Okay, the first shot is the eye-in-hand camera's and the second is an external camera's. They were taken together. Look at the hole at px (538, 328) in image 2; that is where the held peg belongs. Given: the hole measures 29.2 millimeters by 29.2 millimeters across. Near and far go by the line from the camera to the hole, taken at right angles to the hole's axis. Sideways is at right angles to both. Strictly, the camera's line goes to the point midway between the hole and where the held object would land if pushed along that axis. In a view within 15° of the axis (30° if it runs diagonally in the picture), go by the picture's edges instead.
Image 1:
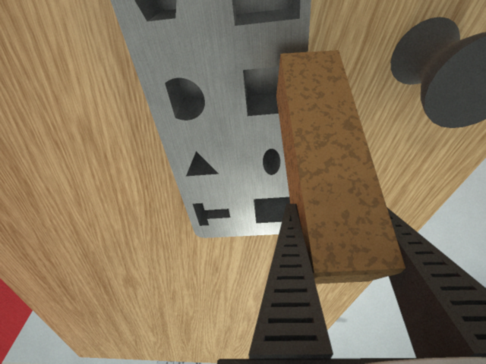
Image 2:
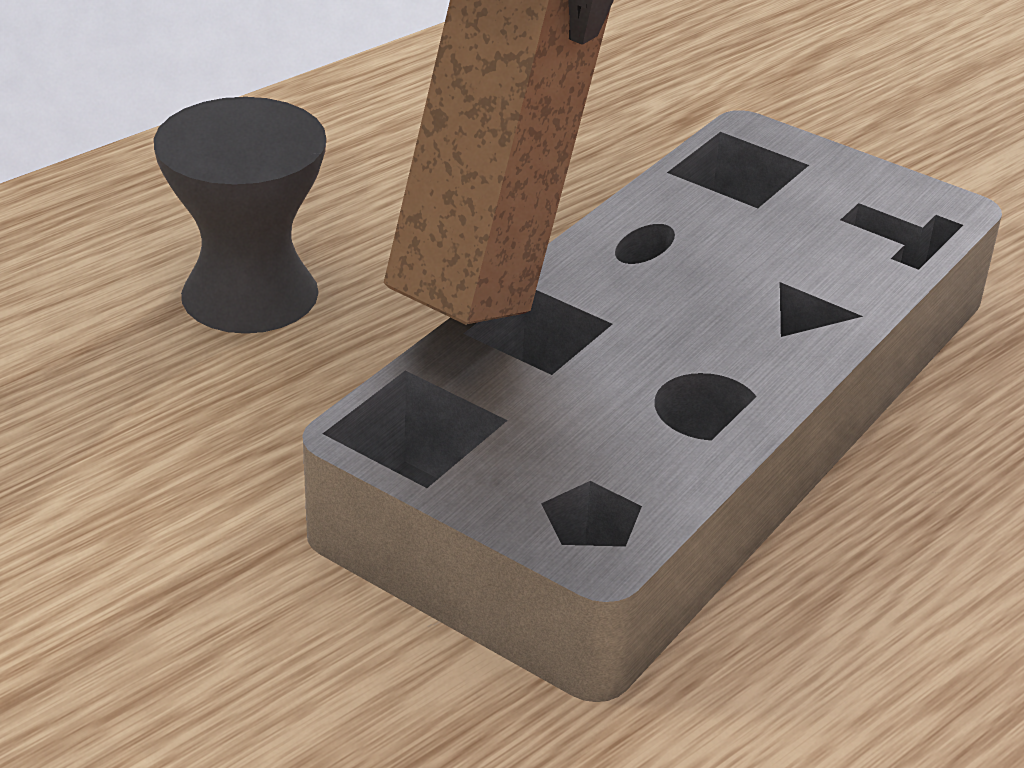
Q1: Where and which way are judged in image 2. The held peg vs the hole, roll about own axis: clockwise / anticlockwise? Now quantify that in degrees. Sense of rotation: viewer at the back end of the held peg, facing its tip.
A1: 3° clockwise
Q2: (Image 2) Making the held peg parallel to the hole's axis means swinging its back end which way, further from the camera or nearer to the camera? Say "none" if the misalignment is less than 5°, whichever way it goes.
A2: Nearer
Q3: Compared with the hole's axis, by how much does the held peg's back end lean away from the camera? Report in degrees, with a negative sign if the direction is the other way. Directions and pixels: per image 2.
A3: 18
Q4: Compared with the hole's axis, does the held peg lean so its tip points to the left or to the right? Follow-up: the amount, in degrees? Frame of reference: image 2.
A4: 12° left
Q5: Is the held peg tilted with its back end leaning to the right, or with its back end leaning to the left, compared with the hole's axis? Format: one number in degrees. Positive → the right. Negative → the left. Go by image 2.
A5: 12
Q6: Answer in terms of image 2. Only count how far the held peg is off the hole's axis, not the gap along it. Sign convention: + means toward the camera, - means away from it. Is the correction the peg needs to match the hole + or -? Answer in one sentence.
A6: The correction is +.
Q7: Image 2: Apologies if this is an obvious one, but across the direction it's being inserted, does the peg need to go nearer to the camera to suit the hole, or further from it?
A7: nearer
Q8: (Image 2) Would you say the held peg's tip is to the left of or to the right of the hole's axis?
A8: Left
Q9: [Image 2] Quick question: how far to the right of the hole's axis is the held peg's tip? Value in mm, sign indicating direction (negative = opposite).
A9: -22.5
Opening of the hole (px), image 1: (269, 92)
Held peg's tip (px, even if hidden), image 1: (304, 73)
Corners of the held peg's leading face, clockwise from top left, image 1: (282, 54), (335, 50), (323, 90), (278, 93)
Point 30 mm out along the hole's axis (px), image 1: (273, 115)
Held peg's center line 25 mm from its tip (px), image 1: (311, 108)
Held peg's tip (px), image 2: (456, 301)
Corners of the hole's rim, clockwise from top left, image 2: (463, 333), (526, 285), (613, 323), (551, 375)
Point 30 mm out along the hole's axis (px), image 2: (543, 236)
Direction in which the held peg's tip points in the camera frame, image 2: [-0.24, 0.91, 0.33]
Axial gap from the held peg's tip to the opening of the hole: 7.1 mm
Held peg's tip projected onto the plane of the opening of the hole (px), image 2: (456, 322)
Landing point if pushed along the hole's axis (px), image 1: (302, 69)
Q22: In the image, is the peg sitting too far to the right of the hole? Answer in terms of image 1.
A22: Yes
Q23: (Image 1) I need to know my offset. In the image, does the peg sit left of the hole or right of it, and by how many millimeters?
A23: Right of it, 21.7 mm
